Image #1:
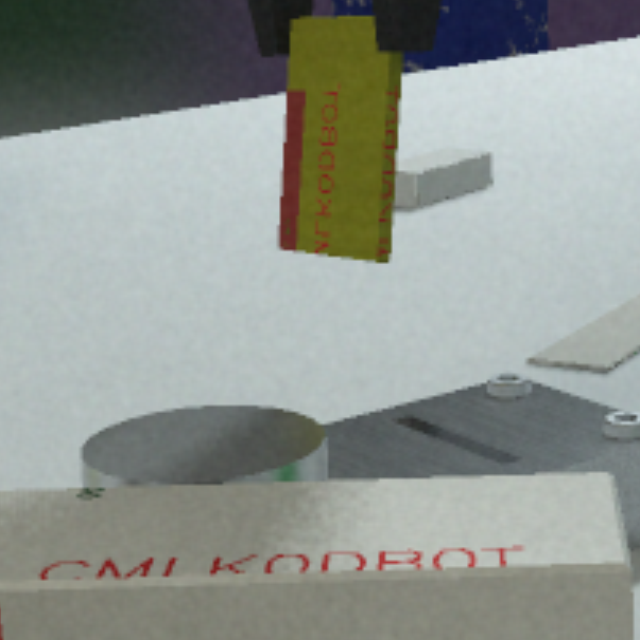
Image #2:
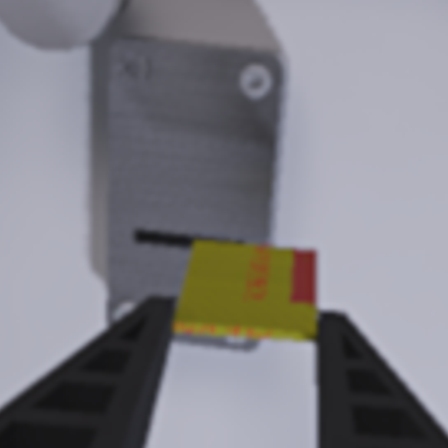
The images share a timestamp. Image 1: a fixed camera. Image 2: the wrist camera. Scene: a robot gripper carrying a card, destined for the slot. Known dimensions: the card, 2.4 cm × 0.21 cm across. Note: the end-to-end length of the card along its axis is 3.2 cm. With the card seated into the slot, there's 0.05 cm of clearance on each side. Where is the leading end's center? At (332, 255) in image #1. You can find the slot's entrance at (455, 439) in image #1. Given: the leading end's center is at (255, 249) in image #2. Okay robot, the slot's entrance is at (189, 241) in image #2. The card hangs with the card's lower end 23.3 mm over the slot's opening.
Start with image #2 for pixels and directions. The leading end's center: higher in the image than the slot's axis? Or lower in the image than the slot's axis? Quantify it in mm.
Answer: higher, 4.9 mm
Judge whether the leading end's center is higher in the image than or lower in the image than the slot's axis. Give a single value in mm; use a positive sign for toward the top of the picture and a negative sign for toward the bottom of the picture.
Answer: +4.9
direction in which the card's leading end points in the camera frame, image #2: [0.04, -0.57, 0.82]
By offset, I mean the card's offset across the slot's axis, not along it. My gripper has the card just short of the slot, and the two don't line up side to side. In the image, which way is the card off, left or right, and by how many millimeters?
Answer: Right, 18.0 mm
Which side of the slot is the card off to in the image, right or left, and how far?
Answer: Right, 18.0 mm
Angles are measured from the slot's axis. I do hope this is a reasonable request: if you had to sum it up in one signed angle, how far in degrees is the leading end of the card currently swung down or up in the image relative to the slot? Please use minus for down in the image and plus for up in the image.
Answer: +11°
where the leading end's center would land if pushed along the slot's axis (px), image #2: (269, 222)
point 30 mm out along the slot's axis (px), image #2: (159, 280)
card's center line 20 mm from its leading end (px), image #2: (249, 298)
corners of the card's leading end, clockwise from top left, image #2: (194, 239), (317, 249), (316, 258), (194, 248)
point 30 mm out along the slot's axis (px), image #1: (446, 218)
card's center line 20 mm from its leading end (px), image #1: (341, 107)
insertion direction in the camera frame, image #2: [0.11, -0.40, 0.91]
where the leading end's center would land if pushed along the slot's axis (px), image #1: (341, 420)
